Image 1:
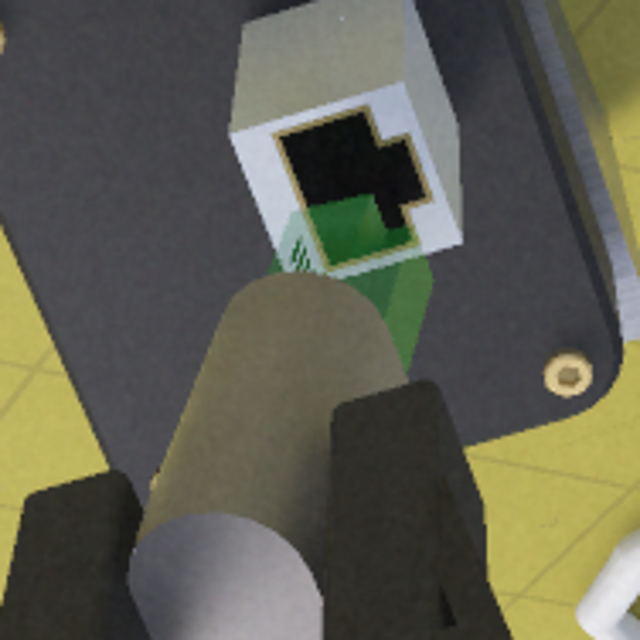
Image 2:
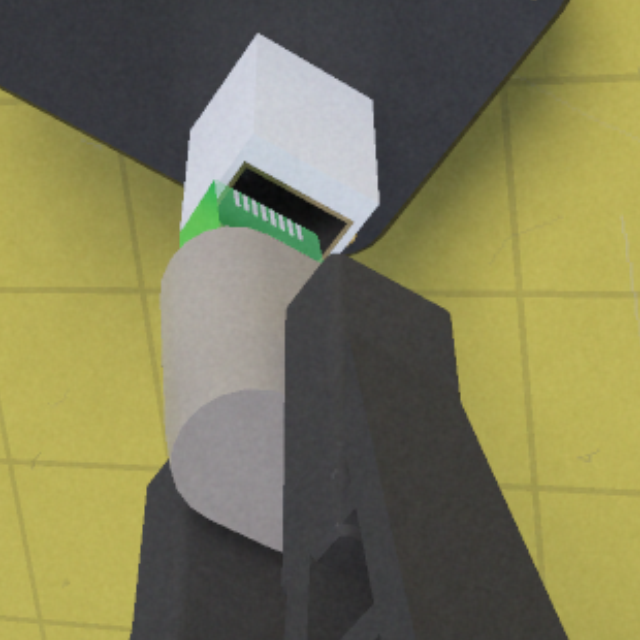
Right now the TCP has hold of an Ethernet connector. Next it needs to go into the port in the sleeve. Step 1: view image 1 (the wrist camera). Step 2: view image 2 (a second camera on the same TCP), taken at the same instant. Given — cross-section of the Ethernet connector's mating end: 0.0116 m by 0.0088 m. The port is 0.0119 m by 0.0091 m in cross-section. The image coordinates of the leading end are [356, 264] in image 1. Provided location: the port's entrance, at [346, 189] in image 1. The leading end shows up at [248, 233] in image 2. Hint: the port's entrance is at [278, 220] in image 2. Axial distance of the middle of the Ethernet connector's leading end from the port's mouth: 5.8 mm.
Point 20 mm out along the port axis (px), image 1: [341, 316]
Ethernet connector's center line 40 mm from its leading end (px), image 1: [248, 588]
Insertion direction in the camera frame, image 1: [0.00, -0.44, 0.90]
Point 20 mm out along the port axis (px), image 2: [276, 339]
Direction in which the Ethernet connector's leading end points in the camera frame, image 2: [-0.11, -0.49, 0.86]
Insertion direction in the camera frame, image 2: [-0.02, -0.62, 0.79]
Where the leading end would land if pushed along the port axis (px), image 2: [249, 201]
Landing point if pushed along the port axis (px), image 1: [358, 229]

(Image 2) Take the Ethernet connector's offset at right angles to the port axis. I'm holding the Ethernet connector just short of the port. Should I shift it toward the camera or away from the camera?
I should shift it away from the camera.

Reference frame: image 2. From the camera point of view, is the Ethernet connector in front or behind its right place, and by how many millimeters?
In front, 2.1 mm

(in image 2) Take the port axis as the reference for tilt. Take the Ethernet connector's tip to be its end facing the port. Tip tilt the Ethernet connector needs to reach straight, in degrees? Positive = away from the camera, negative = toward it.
-9°

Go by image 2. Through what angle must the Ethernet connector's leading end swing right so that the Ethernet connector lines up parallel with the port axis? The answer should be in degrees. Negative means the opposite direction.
5

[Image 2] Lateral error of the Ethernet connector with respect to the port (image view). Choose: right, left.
Left

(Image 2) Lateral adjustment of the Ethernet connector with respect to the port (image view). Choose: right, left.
Right

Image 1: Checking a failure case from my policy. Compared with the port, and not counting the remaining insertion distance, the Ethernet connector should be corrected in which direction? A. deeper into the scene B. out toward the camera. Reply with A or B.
B

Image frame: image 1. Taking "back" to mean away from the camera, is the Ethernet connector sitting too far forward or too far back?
too far back
